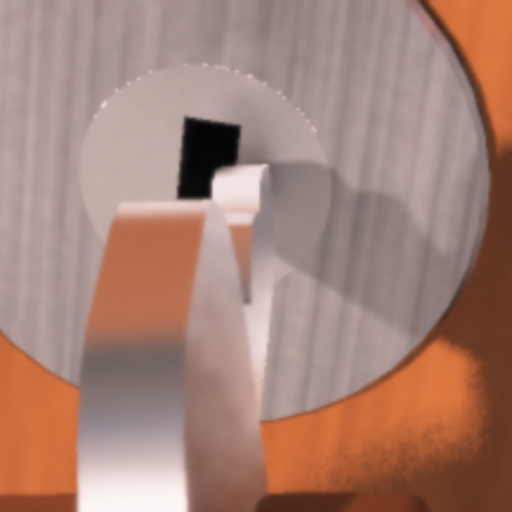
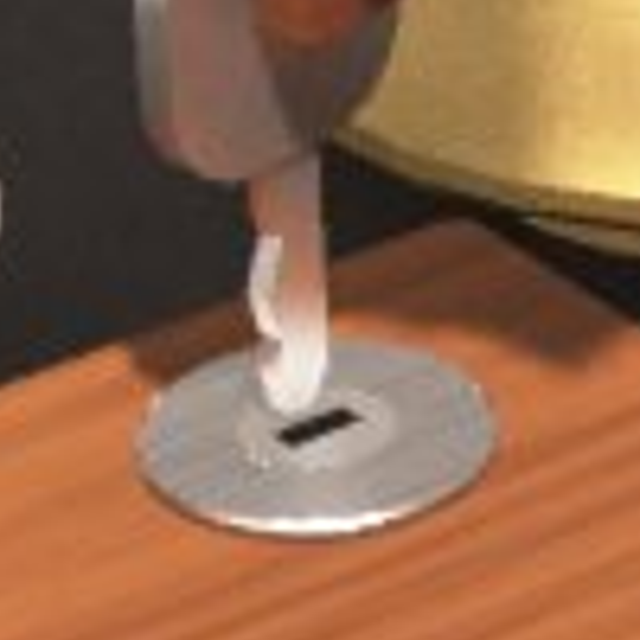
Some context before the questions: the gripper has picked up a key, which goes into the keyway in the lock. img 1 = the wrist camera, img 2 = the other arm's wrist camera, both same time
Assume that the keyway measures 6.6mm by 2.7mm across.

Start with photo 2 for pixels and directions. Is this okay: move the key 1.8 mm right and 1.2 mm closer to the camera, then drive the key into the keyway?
No. Turn the key 13 degrees clockwise, as seen from its rear end. Then make that move, and slide it straight in.

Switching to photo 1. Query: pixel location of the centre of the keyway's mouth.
(206,184)

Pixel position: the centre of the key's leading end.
(248,183)

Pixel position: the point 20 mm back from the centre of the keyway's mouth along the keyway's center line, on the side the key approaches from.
(173,381)

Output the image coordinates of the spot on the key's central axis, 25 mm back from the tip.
(213,444)

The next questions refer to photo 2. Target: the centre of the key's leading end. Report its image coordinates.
(292,407)

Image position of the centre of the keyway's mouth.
(317,427)

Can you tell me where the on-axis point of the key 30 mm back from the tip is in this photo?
(273,56)

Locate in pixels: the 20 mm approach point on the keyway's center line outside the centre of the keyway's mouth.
(306,196)

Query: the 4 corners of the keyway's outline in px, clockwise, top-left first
(271,434), (343,405), (363,420), (290,449)

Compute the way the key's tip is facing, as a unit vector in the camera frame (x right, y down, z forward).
[0.00, 0.91, 0.41]

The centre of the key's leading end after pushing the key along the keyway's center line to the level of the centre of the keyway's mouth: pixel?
(292,420)

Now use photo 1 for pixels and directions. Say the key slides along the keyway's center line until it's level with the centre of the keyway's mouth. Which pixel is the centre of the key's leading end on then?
(249,173)
